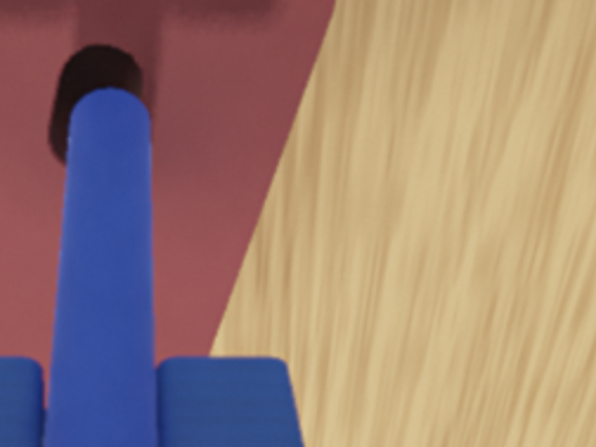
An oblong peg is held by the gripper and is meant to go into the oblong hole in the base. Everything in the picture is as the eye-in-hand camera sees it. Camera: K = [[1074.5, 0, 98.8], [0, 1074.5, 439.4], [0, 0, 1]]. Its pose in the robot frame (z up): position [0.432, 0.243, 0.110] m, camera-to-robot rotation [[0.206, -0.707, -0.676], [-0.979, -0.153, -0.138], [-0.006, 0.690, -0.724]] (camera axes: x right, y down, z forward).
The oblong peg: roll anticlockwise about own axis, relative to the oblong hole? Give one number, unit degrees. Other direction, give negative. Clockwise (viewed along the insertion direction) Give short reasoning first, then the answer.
Across its tip, its midline runs from (80, 145) to (139, 145)
Matched to the oblong hole, that would run from (81, 139) to (139, 151)
So it's rolled about 12° anticlockwise
Answer: 12
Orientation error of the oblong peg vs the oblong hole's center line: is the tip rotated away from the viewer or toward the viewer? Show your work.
Tip at (110, 145)
30 mm back along its center line: (103, 364)
If it were straight, that would be at (110, 354)
The difference has a component of 9.9 px away from the viewer
At about 10.93 px/mm, that's 9.9 / 10.93 = 0.9 mm
Its tail end leans asin(0.9 / 30) = 2° that way, so its tip points toward the viewer
Answer: Toward
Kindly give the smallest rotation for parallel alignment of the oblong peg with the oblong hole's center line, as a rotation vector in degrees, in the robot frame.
[1, 2, 0]
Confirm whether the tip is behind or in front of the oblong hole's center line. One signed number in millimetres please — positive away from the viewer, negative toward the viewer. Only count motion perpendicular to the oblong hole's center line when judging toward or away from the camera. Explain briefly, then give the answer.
Tip at (110, 145), oblong hole at (95, 111)
Gap along the axis ≈ 0.3 mm
Pushed straight in, it lands at (110, 143)
Its miss has a component of 32.0 px away from the viewer
Scale that way ≈ 10.27 px/mm
Offset = 32.0 / 10.27 = 3.1 mm
Answer: 3.1
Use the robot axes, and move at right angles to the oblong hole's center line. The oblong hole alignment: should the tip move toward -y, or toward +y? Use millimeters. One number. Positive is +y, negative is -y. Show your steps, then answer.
Move to the right ≈ -1.3 mm, along [0.20, -0.98, 0.00]
Move away from the viewer ≈ -3.1 mm, along [-0.98, -0.20, 0.00]
y: -1.3 × -0.98 + -3.1 × -0.2 = 1.9 mm
Answer: 1.9
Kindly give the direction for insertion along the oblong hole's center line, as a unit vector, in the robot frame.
[0.00, 0.00, -1.00]
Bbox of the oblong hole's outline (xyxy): [49, 45, 143, 172]
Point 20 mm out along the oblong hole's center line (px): (93, 236)
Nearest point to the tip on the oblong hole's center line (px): (95, 113)
